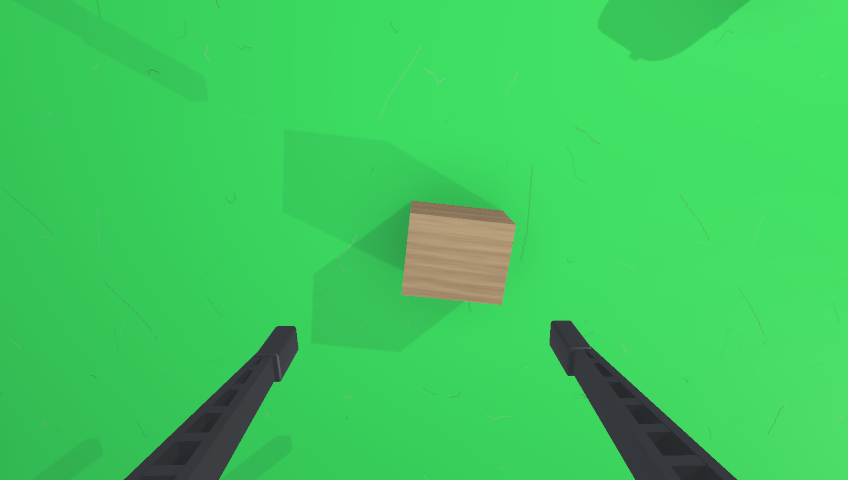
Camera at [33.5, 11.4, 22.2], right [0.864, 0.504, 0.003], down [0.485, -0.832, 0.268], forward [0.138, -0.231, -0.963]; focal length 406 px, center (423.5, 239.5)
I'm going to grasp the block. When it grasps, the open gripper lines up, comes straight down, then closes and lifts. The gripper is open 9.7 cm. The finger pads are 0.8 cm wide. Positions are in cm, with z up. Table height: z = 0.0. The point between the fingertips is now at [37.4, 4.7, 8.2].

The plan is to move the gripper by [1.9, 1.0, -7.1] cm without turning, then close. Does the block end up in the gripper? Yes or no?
Yes

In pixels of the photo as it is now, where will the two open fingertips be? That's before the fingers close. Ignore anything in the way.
[374, 274] and [549, 271]

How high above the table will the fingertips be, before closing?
1.1 cm

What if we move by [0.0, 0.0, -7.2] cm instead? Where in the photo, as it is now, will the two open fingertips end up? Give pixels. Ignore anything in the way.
[336, 273] and [510, 269]

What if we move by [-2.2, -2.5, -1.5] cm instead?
[236, 342] and [463, 338]
